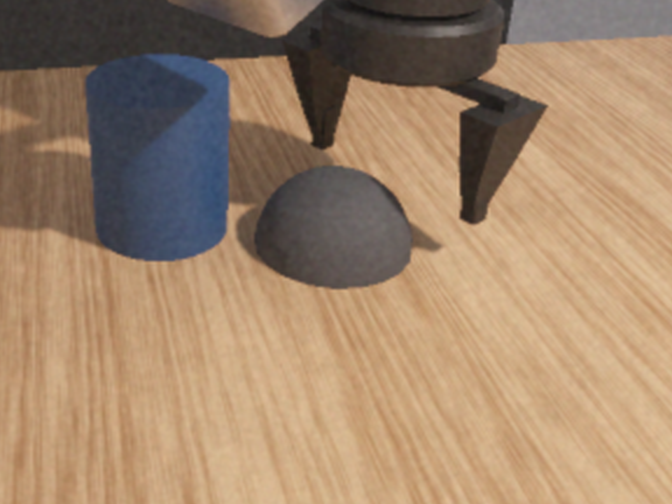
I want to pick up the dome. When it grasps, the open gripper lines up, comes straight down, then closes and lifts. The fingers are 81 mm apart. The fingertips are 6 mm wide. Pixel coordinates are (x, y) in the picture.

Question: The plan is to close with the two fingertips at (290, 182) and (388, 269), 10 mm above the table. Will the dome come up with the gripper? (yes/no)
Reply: yes
